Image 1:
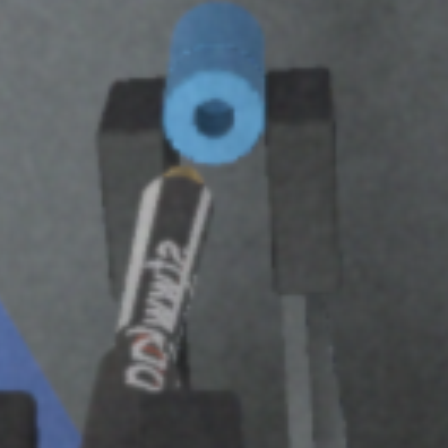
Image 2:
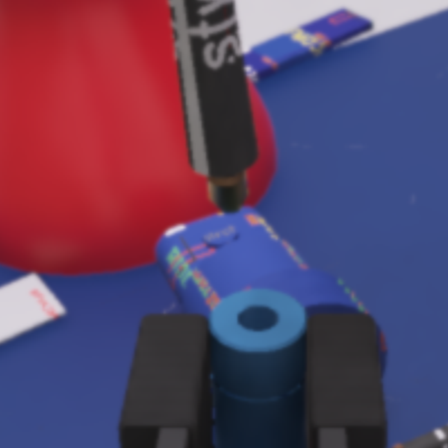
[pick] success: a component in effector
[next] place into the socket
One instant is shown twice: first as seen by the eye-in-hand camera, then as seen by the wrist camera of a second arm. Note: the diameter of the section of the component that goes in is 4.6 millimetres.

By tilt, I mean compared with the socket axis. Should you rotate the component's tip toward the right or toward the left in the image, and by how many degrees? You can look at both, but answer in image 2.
Toward the left, 5°

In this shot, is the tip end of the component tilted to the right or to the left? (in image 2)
It's tilted to the right.

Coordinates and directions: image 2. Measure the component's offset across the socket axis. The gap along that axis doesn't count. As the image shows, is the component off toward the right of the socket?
No

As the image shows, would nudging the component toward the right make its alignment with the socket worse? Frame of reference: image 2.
No

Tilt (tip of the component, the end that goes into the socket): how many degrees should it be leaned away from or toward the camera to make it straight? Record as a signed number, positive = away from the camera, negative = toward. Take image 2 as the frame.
-2°

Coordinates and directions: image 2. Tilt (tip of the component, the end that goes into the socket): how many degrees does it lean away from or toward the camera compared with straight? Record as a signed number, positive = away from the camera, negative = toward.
2°

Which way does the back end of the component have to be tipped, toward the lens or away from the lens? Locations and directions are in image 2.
Away from the lens
